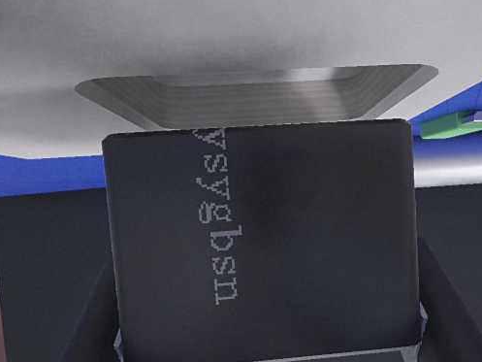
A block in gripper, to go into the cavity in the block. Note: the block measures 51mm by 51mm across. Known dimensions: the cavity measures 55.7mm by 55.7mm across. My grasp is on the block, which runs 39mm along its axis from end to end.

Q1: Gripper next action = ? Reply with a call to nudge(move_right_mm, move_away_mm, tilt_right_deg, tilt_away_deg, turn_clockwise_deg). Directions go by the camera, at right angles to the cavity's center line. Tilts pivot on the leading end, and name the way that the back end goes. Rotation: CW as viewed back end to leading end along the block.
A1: nudge(0.9, 1.4, 0, 0, 0)
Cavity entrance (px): (263,112)
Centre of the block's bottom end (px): (262,145)
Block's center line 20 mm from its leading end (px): (268,235)
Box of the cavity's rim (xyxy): [73, 66, 439, 137]
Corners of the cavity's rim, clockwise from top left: (73,82), (439,66), (358,126), (166,137)
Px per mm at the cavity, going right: 4.5
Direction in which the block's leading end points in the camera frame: [-0.07, -1.00, -0.07]
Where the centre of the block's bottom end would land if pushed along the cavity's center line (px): (259,111)
